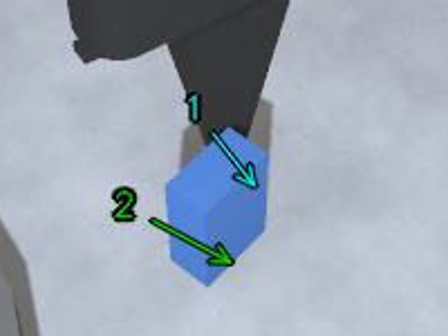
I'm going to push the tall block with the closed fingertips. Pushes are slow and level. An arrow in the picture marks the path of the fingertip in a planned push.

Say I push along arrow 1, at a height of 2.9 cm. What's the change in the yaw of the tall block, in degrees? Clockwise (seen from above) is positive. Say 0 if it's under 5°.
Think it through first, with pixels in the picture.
The push goes from (212, 133) to (253, 185).
In the picture, it goes mostly down.
The center of mass is at (218, 208).
The push's line passes right of the center of mass.
Pushing down, right of the center of mass, turns it clockwise.
Answer: 43
